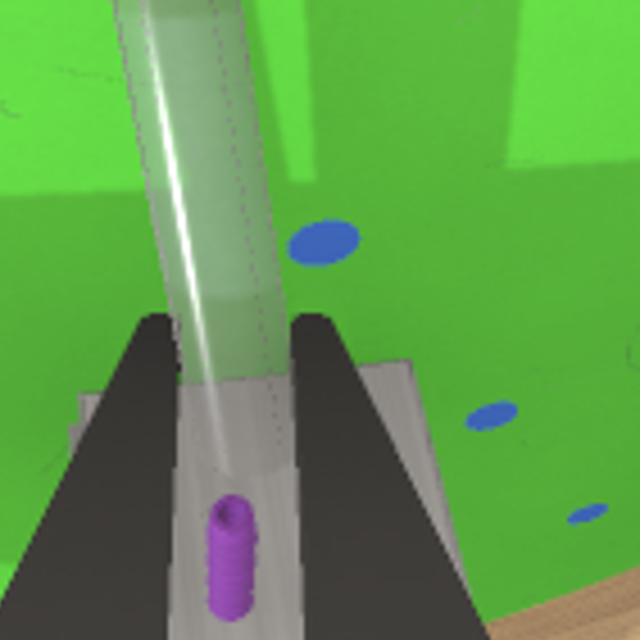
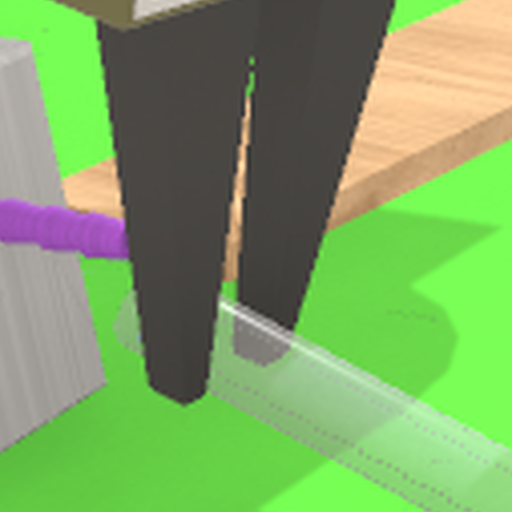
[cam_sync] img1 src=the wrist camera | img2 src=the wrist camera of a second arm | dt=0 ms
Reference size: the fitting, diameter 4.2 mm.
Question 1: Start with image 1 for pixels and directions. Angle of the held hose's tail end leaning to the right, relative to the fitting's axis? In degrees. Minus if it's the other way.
-9
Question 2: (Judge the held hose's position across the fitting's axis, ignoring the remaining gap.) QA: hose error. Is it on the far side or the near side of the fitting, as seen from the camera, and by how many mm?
Far side, 5.0 mm
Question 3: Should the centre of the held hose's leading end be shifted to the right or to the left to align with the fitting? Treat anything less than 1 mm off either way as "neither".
Left
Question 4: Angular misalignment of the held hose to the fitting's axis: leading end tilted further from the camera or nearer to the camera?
Nearer
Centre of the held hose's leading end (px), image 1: [251, 446]
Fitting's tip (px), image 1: [232, 513]
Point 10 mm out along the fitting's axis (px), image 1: [233, 454]
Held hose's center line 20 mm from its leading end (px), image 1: [212, 221]
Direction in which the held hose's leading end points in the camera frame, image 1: [0.14, 0.93, 0.34]
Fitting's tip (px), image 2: [132, 242]
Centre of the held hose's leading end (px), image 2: [140, 302]
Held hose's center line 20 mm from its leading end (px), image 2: [332, 406]
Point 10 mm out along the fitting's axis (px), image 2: [219, 257]
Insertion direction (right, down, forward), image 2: [-0.88, -0.15, 0.45]
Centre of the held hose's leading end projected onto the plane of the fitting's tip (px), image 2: [126, 300]
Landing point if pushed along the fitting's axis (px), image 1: [250, 456]
